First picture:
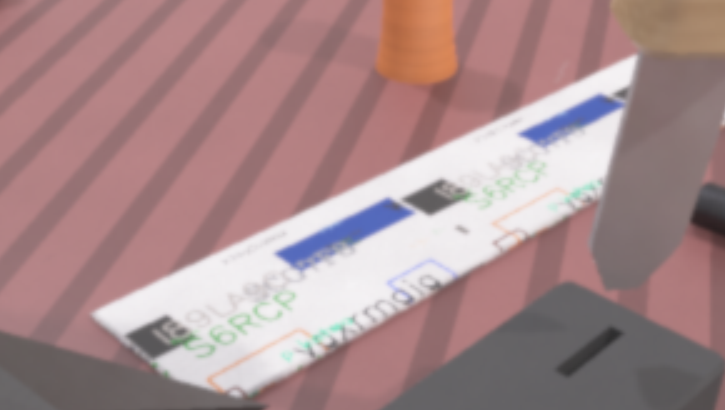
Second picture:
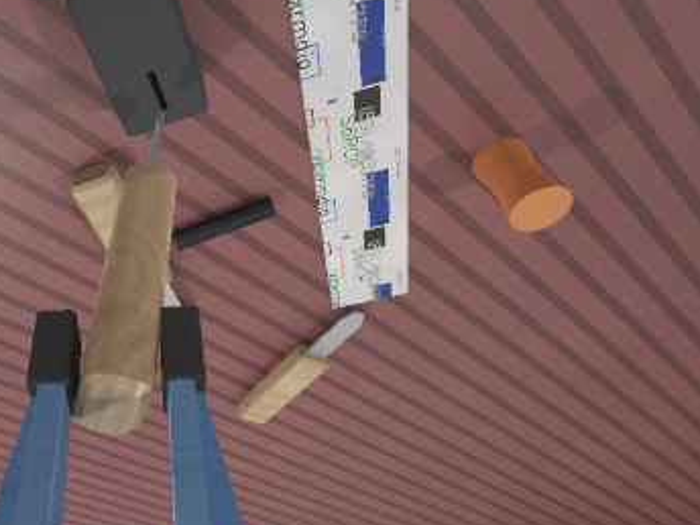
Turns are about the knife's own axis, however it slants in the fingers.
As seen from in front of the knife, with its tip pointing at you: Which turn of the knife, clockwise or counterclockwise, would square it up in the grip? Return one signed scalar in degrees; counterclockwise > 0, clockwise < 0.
-16
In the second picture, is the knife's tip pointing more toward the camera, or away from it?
away
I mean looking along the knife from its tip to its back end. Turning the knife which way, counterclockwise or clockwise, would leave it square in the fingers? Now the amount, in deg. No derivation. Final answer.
16 deg clockwise
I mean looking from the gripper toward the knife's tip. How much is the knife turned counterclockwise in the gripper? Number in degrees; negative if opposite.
-16
